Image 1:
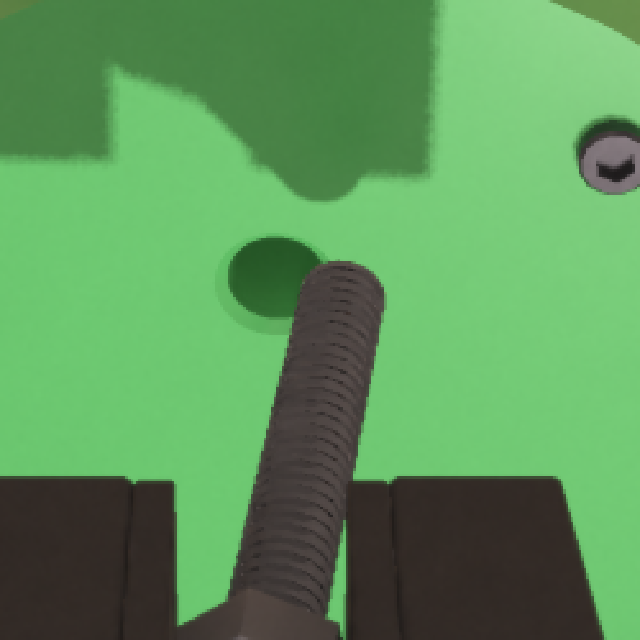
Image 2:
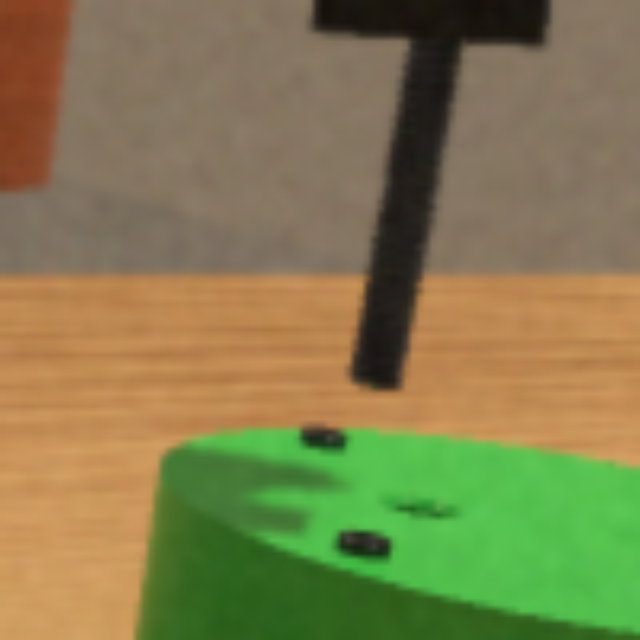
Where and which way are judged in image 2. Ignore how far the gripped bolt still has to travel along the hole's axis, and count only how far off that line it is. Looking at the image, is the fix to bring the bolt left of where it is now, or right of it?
The fix is to bring it right.
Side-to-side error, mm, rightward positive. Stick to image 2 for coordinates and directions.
-6.6 mm
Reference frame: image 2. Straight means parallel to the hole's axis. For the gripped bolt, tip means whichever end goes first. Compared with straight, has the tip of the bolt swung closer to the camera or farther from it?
farther
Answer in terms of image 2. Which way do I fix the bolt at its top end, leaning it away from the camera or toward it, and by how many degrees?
Away from the camera, 5°
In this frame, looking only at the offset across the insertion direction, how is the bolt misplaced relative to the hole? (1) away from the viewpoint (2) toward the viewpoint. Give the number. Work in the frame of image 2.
1
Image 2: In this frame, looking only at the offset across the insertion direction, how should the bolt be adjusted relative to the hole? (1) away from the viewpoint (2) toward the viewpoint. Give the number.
2
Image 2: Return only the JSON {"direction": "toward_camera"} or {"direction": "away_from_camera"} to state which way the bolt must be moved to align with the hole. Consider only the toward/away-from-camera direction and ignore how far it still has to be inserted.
{"direction": "toward_camera"}
